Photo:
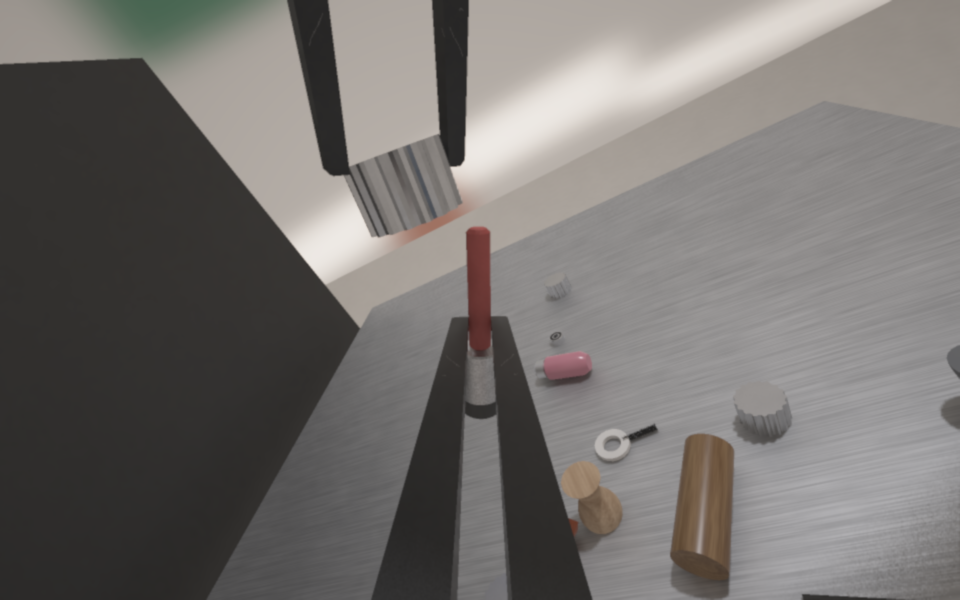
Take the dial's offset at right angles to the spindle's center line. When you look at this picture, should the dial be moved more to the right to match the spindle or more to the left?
right
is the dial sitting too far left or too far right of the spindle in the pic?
too far left
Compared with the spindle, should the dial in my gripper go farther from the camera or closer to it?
It should go farther from the camera.
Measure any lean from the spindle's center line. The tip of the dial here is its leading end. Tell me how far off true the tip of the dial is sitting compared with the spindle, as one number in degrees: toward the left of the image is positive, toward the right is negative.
-18°
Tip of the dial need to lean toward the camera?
No
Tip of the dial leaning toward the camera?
Yes
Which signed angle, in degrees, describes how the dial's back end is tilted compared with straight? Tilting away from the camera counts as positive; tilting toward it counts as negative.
+2°
